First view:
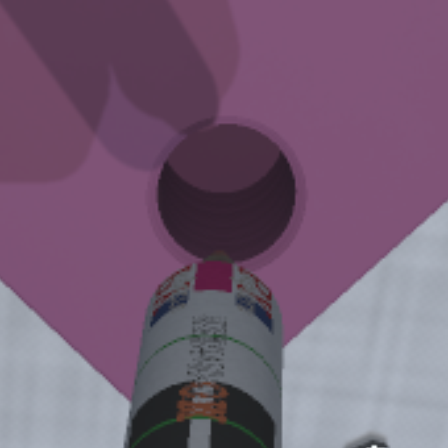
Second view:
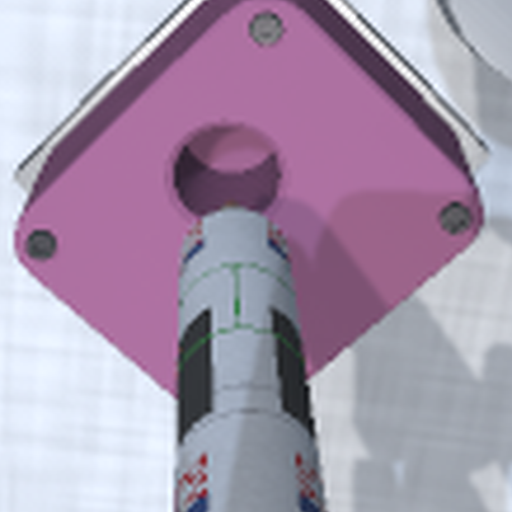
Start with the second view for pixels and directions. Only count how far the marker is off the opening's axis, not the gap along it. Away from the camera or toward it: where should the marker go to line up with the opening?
Away from it
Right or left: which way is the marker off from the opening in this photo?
It's off to the right.
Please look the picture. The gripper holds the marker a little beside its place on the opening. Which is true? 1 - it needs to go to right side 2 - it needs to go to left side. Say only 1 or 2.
2
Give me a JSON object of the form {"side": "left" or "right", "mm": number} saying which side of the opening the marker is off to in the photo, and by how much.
{"side": "right", "mm": 0.9}
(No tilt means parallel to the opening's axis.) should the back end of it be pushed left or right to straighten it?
left
